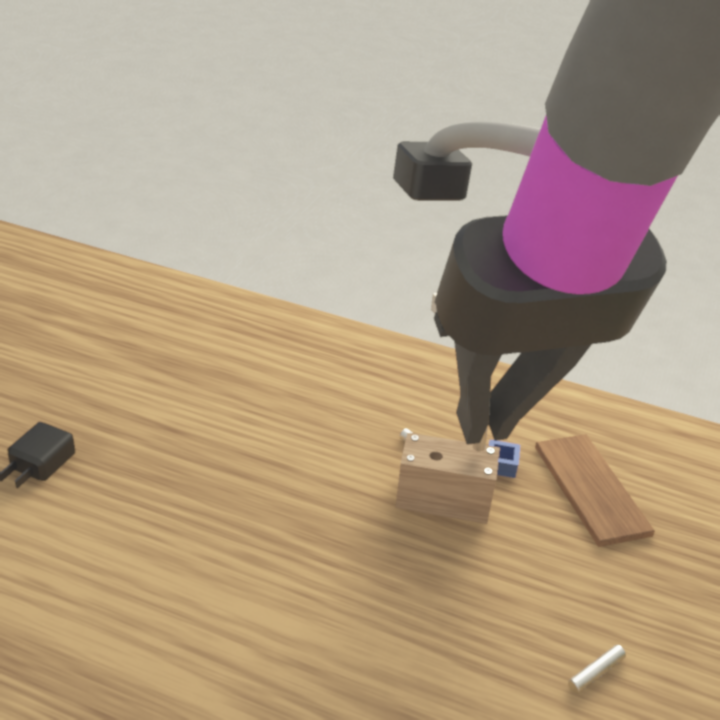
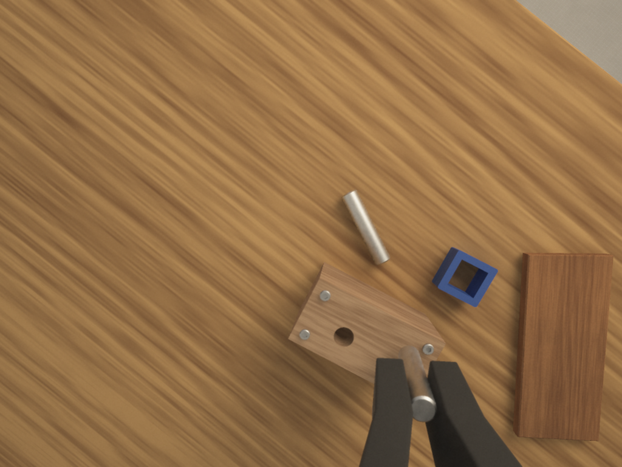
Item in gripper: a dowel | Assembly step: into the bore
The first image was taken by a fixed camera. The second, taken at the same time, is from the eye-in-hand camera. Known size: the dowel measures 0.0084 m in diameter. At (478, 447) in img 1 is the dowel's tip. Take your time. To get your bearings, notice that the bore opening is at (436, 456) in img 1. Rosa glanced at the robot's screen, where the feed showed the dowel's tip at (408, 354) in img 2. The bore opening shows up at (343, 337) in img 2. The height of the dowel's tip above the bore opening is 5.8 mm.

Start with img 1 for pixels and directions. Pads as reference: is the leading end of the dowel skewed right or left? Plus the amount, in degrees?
Hard to tell from this view: probably between 13° left and 34° right. I'd look again from closer, or from another side.
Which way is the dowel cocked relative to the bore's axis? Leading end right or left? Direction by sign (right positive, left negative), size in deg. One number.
4
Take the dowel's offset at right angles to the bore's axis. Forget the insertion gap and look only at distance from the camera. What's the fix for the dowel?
Move it toward the camera.
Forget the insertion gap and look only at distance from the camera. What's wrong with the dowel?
Too far from the camera.
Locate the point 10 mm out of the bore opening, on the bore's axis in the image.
(437, 444)
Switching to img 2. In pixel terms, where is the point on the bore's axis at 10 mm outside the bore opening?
(343, 346)
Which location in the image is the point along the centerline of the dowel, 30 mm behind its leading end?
(418, 393)
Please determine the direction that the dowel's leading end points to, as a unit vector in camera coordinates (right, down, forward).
[0.16, -0.10, 0.98]
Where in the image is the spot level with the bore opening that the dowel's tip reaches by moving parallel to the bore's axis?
(406, 348)
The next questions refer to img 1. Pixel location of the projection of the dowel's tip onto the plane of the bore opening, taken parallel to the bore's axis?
(477, 454)
